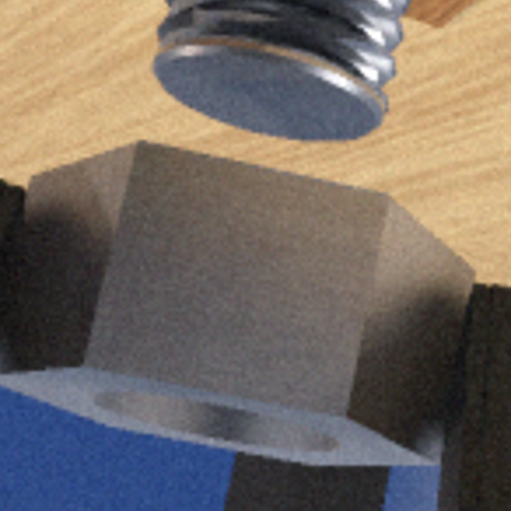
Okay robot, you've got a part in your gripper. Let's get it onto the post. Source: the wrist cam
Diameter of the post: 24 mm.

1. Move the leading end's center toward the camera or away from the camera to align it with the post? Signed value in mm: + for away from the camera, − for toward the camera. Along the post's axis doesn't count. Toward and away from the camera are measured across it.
-4
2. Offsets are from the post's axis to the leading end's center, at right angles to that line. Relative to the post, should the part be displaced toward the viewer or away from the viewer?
Toward the viewer
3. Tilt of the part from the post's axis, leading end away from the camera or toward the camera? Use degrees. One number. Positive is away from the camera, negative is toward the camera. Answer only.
0
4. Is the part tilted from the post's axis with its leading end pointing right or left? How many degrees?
0°
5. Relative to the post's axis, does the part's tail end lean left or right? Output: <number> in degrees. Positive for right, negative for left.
0
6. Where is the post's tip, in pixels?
(267, 101)
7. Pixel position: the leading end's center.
(259, 221)
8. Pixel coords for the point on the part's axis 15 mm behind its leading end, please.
(227, 368)
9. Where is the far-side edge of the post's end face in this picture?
(260, 134)
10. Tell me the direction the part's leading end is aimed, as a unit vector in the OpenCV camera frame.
[0.16, -0.95, 0.25]
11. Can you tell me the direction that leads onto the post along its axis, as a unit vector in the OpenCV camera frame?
[0.16, -0.95, 0.25]
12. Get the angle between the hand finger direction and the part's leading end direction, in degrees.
36°
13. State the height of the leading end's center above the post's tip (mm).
11 mm
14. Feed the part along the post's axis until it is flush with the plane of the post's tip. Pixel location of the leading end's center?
(282, 117)
